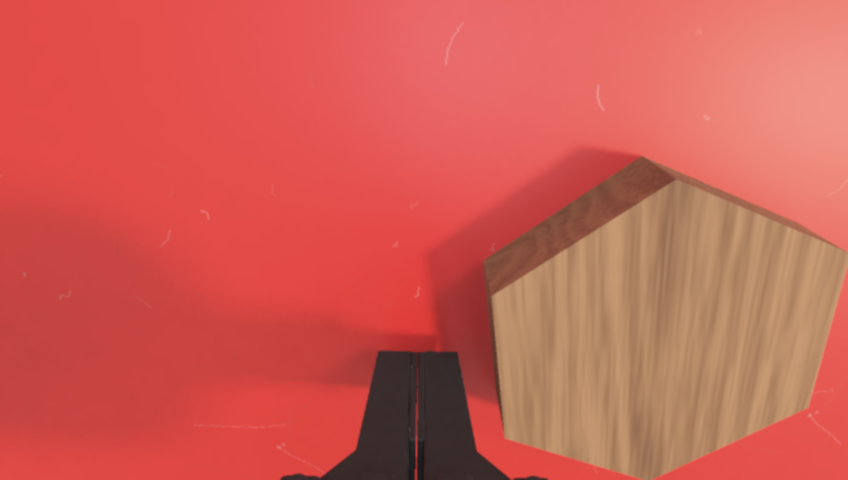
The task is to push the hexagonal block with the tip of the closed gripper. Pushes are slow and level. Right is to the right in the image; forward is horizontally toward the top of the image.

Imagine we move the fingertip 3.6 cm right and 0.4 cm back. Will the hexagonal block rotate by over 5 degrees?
Yes
